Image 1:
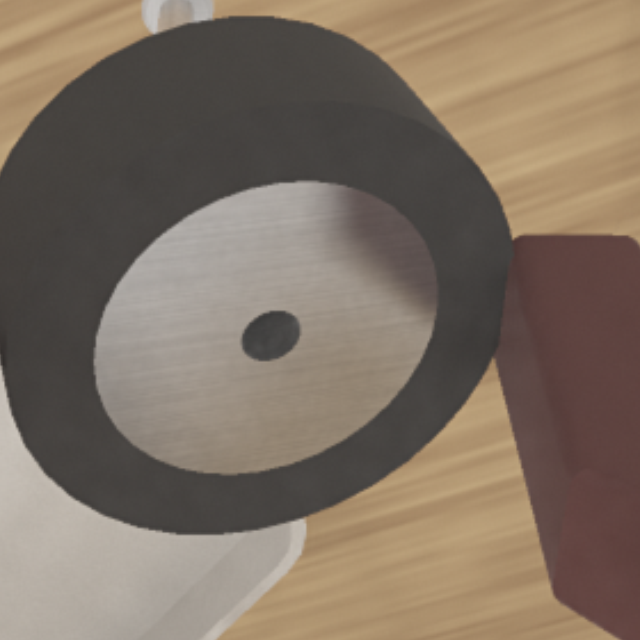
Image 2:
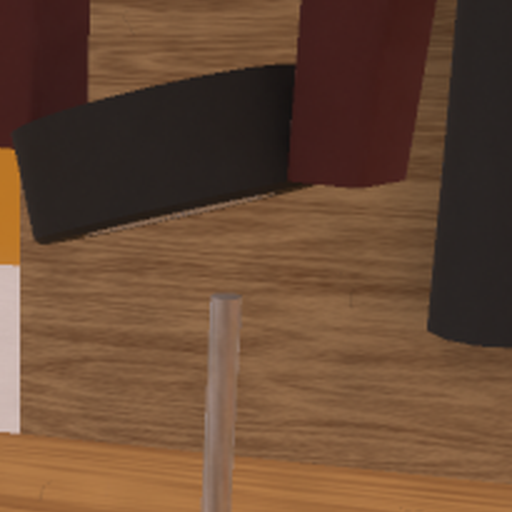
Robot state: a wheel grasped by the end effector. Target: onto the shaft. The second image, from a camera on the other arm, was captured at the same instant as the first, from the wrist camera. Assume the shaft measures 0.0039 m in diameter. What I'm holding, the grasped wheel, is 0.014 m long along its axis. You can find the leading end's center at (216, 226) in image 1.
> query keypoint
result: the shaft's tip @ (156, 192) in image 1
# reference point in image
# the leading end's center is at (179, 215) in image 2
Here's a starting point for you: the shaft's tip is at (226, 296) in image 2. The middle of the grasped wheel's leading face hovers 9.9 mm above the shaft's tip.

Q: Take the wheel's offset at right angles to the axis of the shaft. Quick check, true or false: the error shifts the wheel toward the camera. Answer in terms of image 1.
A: True
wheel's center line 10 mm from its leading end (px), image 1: (254, 303)
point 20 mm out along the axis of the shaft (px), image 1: (139, 341)
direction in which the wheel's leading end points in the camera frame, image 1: [-0.27, -0.46, 0.85]
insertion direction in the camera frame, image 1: [0.03, -0.47, 0.88]
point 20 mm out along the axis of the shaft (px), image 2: (234, 132)
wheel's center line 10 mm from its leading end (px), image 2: (163, 133)
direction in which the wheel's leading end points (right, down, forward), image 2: [0.21, 0.97, 0.16]
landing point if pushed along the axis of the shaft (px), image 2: (176, 294)
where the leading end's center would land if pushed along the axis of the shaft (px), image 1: (219, 160)

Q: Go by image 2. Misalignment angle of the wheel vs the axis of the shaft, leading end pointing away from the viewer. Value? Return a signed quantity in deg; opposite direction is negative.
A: -10

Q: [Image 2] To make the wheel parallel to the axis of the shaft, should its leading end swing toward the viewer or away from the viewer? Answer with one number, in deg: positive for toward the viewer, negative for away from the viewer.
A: -10

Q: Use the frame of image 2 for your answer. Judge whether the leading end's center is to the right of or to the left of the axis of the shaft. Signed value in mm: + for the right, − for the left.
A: -6
